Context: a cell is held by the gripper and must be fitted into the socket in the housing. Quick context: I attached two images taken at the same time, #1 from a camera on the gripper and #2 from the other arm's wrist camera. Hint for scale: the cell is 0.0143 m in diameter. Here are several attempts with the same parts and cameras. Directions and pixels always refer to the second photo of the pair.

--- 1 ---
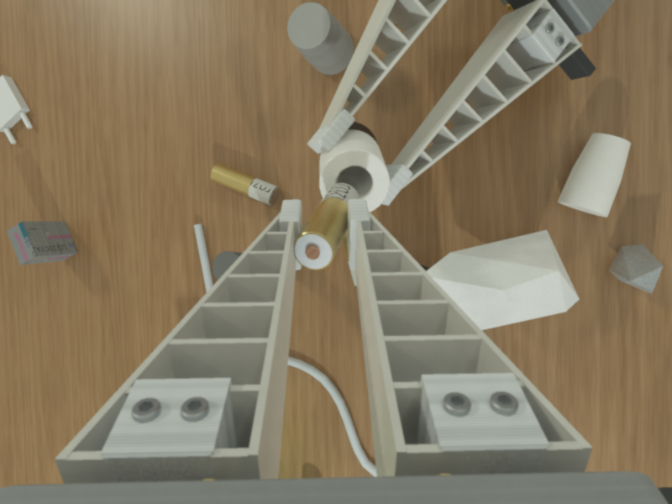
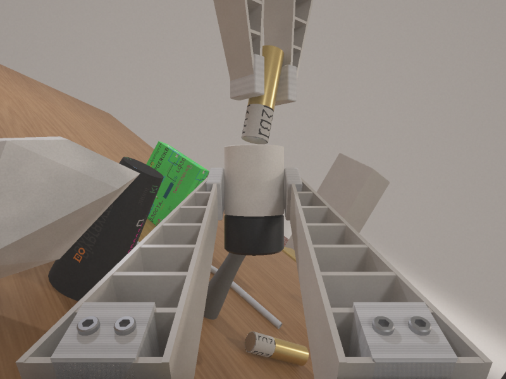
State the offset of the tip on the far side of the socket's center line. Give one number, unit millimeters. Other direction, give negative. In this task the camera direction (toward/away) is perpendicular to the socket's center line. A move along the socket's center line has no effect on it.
7.3
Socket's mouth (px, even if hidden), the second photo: (254,147)

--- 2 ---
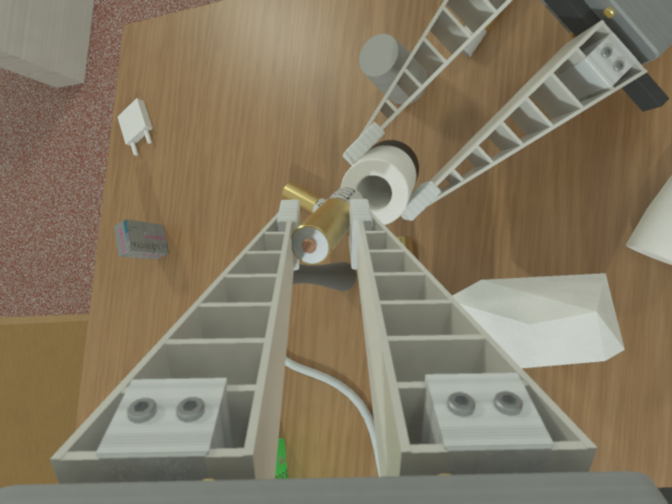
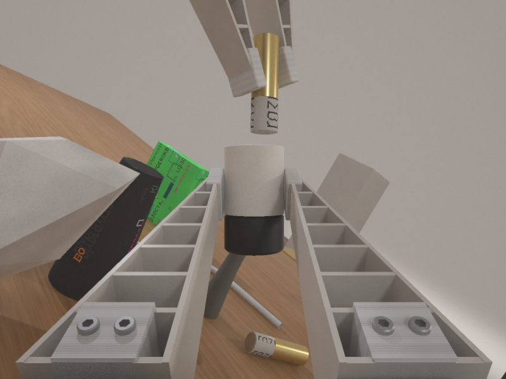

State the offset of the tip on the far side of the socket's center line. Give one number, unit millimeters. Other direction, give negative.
8.6
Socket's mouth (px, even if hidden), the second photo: (254,147)

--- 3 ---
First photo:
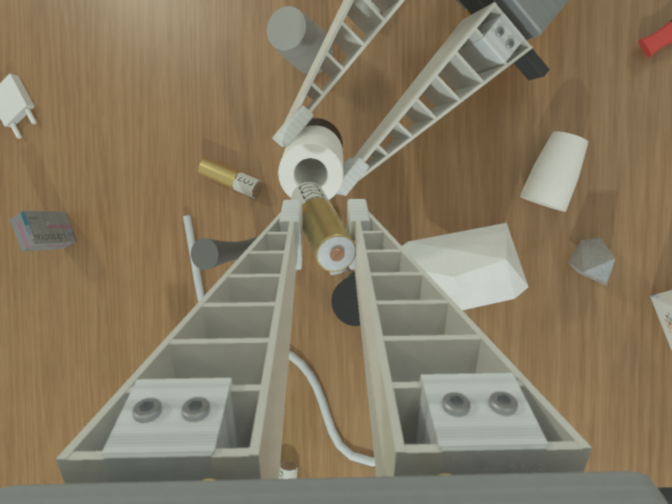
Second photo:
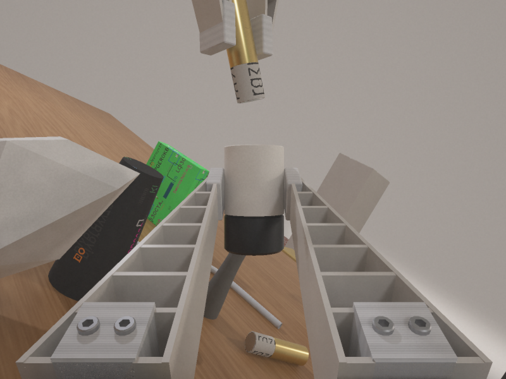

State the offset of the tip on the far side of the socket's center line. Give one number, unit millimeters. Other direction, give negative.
1.6
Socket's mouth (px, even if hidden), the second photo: (254,147)

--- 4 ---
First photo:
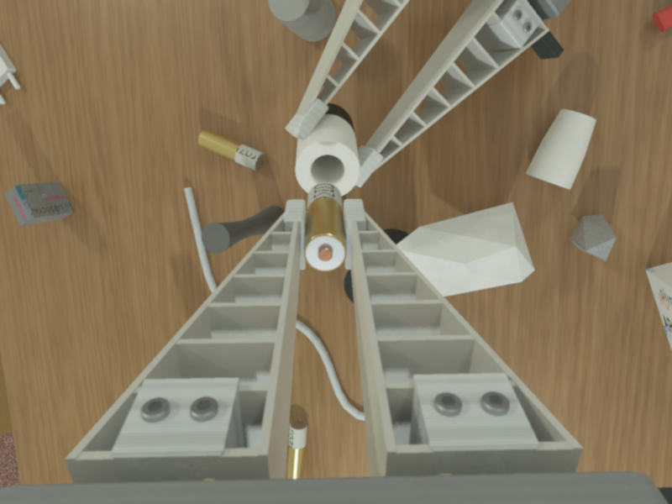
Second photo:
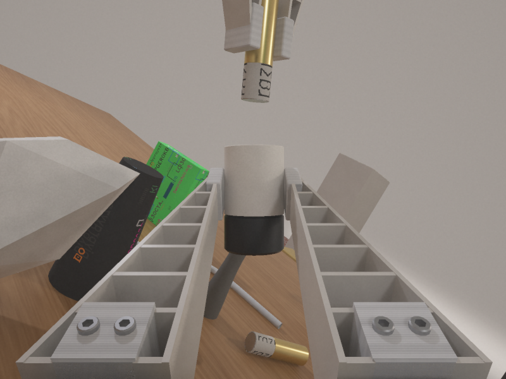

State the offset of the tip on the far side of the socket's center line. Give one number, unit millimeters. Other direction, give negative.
2.0
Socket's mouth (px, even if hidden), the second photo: (254,147)
